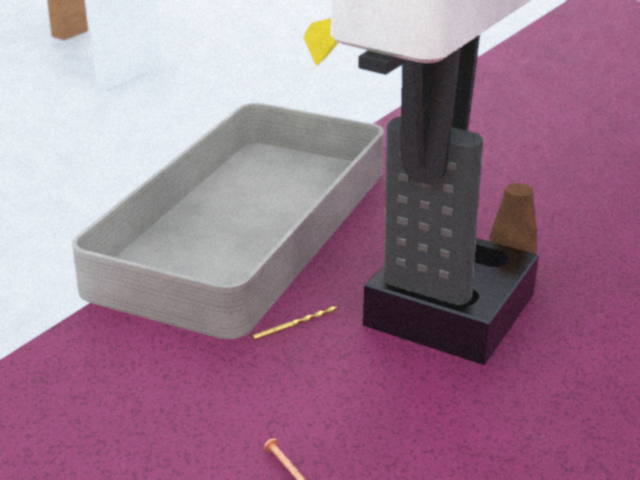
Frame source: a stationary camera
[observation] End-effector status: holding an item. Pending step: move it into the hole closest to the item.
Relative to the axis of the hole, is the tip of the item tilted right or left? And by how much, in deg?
Right, 1°

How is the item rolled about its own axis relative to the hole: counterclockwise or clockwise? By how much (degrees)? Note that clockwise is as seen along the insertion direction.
0°

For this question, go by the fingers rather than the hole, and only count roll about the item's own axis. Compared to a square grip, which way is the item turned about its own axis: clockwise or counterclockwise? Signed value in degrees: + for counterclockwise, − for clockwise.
+4

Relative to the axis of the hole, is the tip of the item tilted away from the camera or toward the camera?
Away

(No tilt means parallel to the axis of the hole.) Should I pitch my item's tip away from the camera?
No.

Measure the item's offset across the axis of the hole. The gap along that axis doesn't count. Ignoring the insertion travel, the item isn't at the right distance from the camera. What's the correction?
Move it farther from the camera.

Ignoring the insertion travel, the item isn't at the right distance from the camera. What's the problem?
It's too close to the camera.

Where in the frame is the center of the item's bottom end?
(427, 288)

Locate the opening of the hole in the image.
(430, 286)

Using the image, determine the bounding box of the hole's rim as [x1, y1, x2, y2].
[383, 268, 479, 306]

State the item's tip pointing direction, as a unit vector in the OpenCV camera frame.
[0.02, 0.84, 0.54]

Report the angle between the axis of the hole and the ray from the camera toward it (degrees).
57°

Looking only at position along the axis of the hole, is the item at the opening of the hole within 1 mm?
Yes

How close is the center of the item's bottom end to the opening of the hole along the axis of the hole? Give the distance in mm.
0.5 mm

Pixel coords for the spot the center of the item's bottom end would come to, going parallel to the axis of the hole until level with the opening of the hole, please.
(427, 289)

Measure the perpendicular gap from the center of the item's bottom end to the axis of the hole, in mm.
3.3 mm
